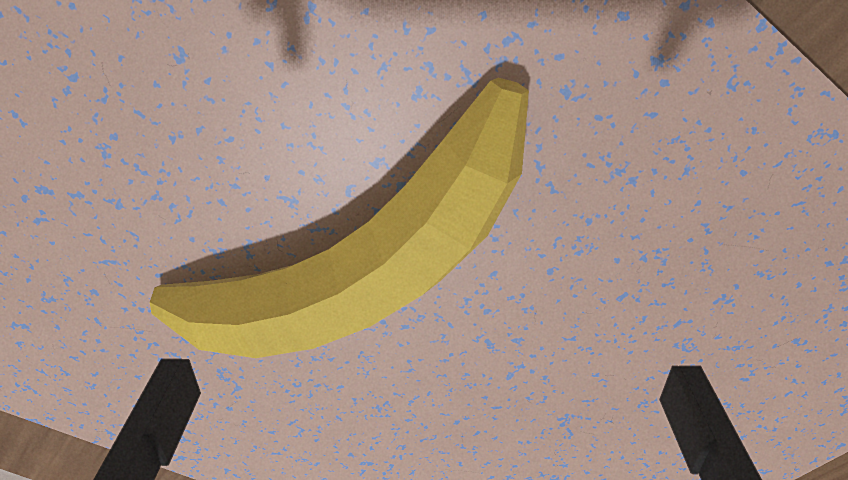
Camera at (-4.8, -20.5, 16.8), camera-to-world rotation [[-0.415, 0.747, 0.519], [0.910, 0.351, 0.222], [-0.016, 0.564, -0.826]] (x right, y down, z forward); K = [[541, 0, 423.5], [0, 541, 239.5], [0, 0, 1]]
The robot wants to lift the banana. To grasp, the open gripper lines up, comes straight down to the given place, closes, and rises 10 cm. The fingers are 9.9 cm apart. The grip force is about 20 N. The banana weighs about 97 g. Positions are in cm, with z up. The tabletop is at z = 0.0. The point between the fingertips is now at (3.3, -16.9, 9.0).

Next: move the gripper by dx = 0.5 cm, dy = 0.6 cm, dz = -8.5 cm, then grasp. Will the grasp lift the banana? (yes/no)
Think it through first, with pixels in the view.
Open fingertips: (297, 203) and (582, 206)
Their height above the table: 0.6 cm
Way in: clear.
The fingers overlap it by 2.4 cm from their tips.
Width at the pads: 4.9 cm
Once gripped, the pads press on it about 10° from head-on.
Weight: about 97 g
Center of mass: (347, 267), 3.9 cm horizontally from the middle of where it's gripped
The pads can hold that.
Answer: yes
